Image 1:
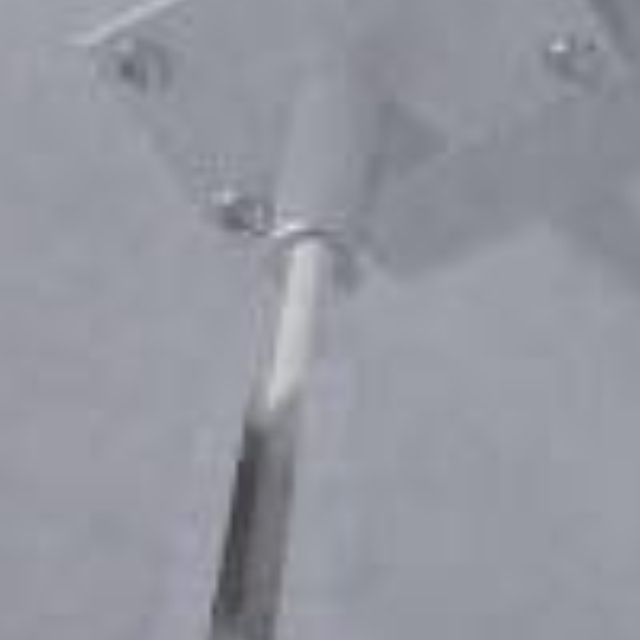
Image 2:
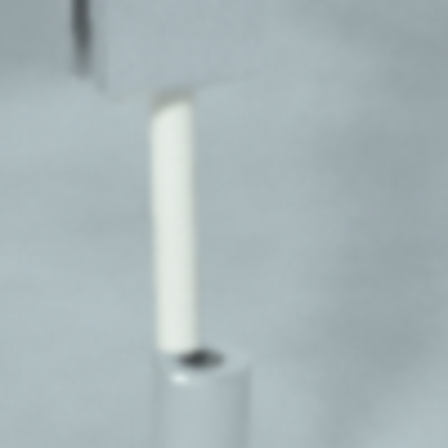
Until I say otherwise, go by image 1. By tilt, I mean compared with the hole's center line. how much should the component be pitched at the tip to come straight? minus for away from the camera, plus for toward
+2°

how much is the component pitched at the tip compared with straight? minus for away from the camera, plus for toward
-2°

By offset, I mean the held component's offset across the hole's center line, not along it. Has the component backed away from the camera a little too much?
No

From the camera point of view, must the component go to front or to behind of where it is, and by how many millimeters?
To behind, 3 mm

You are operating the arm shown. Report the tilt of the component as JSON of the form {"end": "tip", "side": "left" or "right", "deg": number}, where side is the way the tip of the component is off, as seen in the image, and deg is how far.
{"end": "tip", "side": "left", "deg": 2}
